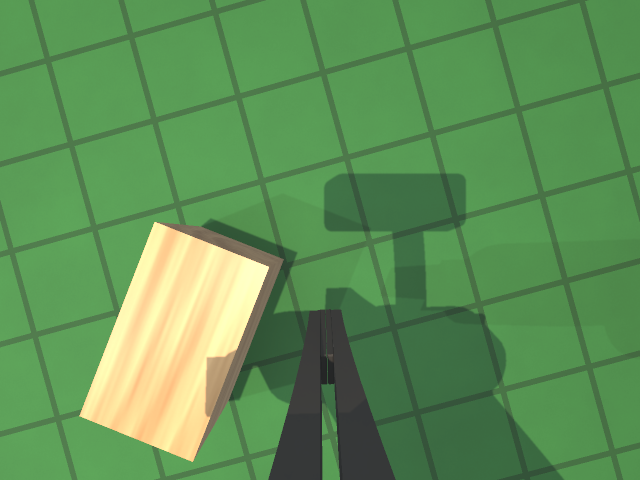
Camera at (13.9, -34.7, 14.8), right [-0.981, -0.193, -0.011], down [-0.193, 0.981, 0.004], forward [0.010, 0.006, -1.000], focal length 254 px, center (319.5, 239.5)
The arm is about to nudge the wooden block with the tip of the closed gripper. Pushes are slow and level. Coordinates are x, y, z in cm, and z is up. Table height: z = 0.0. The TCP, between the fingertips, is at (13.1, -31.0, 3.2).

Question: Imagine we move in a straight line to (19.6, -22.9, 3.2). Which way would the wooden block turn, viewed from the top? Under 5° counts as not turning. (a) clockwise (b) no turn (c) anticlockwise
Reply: a
